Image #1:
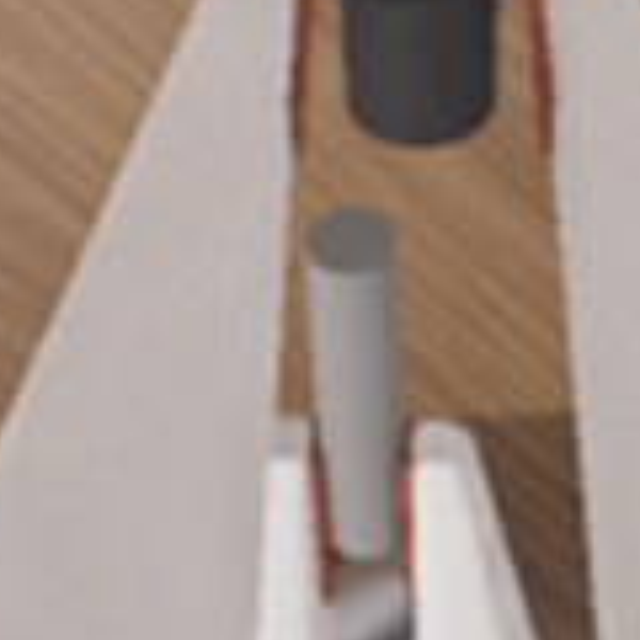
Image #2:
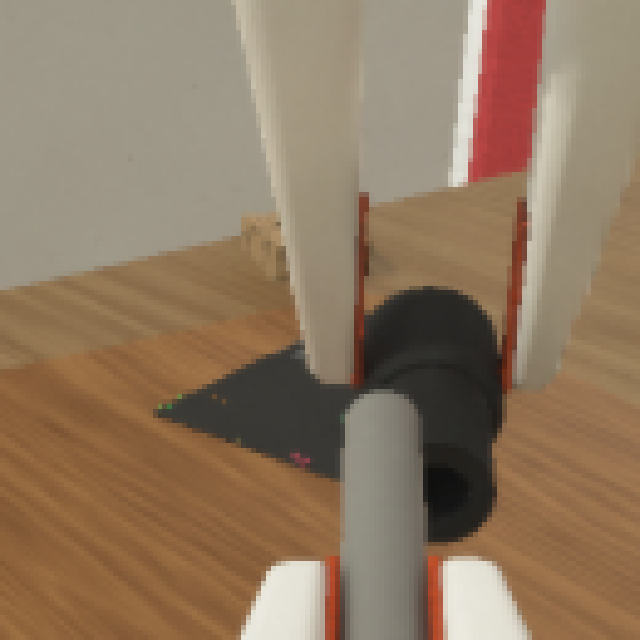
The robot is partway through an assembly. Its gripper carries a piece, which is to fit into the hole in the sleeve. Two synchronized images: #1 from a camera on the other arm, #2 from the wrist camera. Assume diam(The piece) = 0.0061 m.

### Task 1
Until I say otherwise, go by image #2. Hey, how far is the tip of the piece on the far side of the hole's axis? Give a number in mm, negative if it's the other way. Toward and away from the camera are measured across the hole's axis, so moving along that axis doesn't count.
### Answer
-10
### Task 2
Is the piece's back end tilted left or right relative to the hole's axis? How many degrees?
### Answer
Right, 0.6°
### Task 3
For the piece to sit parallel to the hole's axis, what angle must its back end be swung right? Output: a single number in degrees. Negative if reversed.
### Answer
-0.6
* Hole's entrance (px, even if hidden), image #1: (420, 94)
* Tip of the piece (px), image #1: (350, 240)
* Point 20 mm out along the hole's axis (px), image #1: (423, 289)
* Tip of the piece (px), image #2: (382, 423)
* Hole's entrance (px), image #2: (434, 495)
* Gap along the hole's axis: 4 mm
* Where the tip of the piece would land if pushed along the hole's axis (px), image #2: (382, 397)
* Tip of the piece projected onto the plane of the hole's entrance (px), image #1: (348, 197)
